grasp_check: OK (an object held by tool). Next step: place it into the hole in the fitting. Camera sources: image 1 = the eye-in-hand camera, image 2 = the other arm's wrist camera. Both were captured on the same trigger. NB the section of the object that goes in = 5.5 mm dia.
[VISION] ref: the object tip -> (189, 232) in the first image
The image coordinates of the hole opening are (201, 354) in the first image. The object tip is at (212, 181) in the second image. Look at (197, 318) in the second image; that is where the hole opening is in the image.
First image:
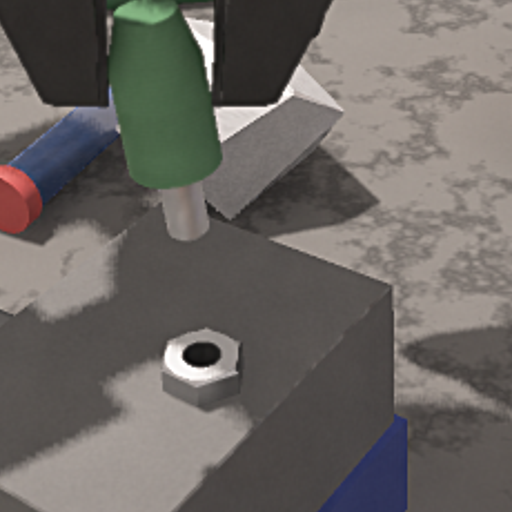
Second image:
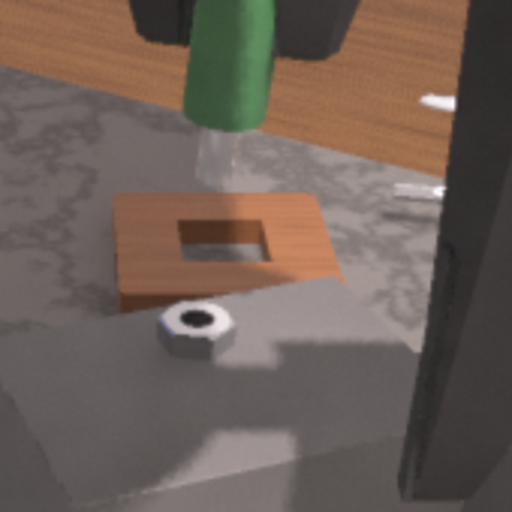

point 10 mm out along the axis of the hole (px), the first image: (196, 298)
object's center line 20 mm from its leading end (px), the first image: (163, 101)
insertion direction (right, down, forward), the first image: [0.09, 0.87, 0.48]
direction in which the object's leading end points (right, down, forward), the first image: [0.18, 0.87, 0.46]
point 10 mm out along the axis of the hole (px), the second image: (200, 262)
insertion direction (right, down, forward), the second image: [-0.01, 0.79, 0.61]
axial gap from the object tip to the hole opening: 23 mm
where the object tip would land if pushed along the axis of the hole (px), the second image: (203, 313)
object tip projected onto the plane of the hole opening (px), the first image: (202, 364)
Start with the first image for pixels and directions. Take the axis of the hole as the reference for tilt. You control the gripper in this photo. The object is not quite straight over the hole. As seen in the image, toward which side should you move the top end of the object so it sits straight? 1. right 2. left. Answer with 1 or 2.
1
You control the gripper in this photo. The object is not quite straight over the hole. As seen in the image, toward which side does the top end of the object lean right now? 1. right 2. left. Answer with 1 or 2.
2
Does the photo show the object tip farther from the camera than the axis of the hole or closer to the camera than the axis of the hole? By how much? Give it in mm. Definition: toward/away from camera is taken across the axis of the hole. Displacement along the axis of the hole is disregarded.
2 mm closer
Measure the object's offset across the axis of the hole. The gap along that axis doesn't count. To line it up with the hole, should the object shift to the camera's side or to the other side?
the other side
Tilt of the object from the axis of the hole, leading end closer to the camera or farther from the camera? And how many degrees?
1° closer
